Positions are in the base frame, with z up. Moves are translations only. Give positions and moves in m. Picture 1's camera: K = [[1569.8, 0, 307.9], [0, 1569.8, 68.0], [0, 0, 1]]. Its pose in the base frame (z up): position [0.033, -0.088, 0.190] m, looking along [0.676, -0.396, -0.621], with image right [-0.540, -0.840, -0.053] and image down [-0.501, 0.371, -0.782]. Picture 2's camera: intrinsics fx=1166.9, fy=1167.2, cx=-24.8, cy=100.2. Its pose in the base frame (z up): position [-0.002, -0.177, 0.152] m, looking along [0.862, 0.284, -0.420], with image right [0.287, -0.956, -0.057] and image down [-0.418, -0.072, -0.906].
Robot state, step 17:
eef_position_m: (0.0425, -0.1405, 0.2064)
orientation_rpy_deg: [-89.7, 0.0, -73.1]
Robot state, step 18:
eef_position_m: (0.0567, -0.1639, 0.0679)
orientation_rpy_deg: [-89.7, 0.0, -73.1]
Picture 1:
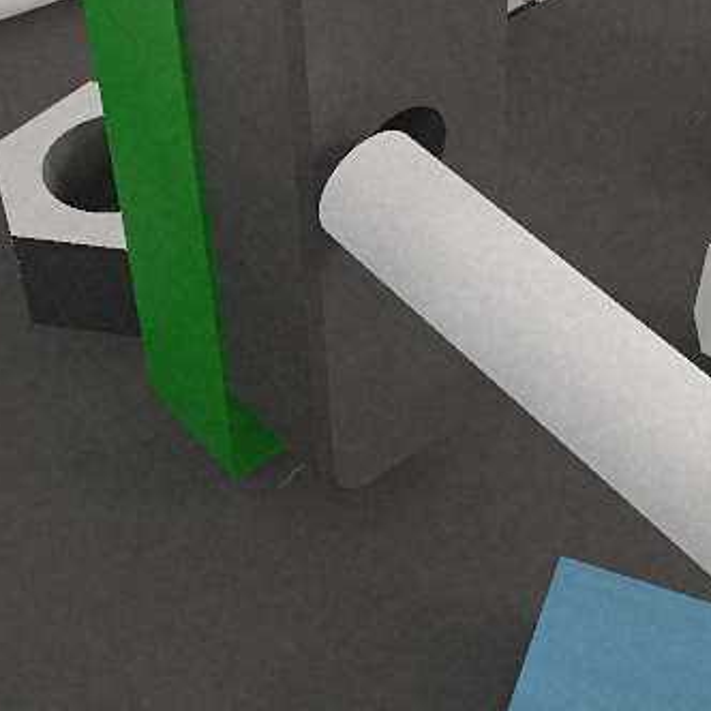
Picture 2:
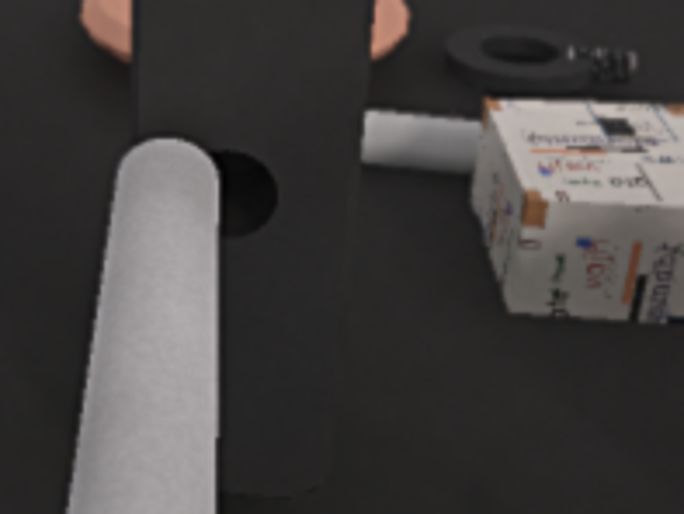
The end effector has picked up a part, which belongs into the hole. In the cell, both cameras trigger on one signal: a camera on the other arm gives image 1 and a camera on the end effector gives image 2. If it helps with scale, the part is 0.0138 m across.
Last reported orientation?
[-89.7, 0.0, -73.1]

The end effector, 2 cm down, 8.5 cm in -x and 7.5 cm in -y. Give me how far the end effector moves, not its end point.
(-0.0850, -0.0750, -0.0200)
